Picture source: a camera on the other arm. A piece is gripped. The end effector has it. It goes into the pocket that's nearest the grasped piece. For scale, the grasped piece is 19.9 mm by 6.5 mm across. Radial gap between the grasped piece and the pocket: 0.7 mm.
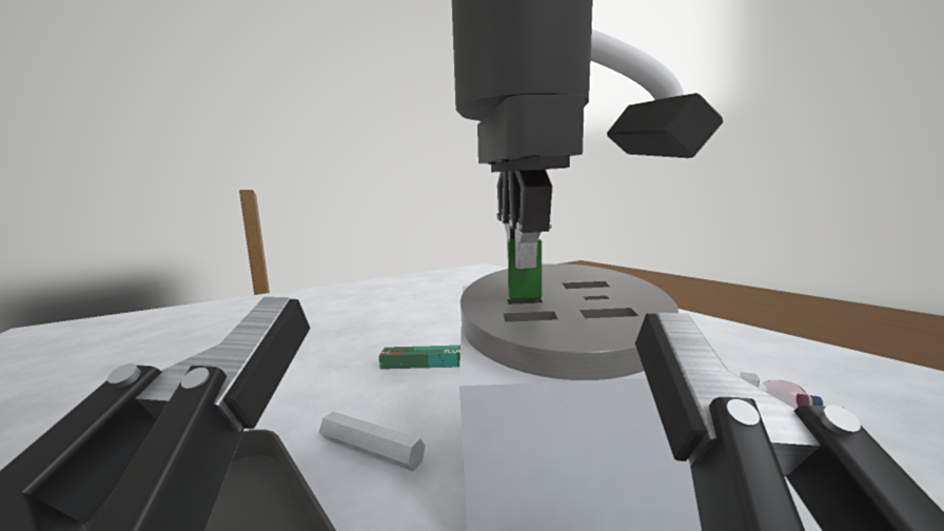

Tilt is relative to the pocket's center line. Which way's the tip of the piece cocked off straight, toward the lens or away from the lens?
Toward
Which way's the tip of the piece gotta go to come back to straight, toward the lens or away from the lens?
Away
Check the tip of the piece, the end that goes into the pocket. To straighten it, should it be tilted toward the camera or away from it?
Away from it
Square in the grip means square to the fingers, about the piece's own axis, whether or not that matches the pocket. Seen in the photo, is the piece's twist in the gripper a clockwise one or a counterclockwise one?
It's a clockwise twist.
